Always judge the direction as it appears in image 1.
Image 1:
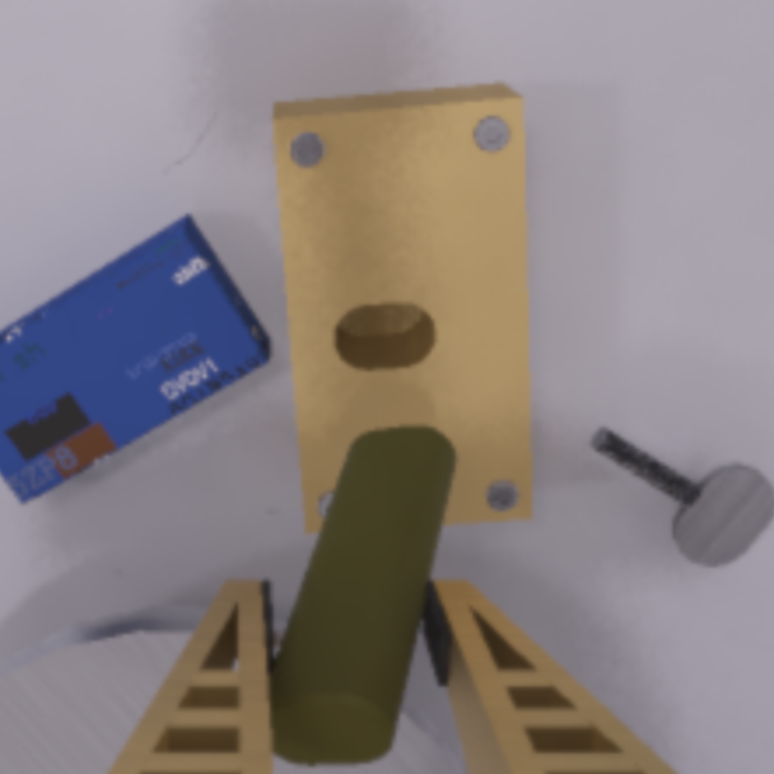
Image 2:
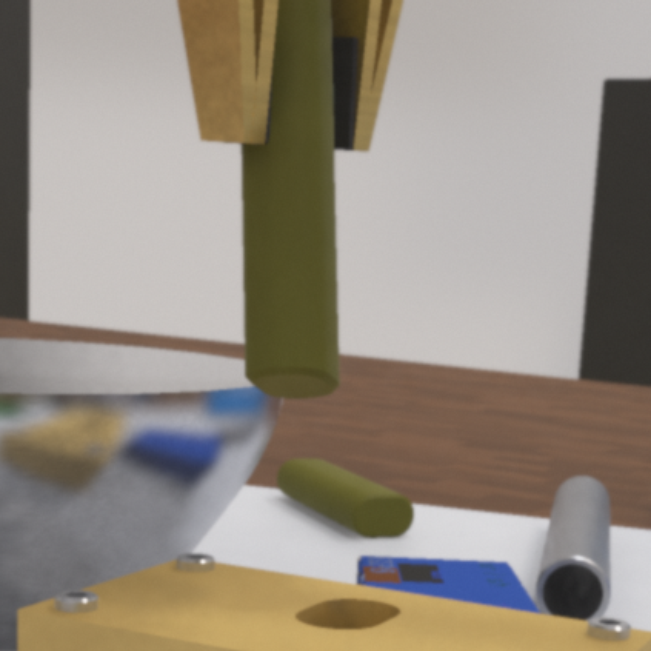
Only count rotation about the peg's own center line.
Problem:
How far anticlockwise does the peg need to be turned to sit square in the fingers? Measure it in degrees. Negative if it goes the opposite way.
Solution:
-19.8
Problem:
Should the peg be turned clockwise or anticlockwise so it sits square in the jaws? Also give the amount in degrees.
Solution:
19.8° clockwise
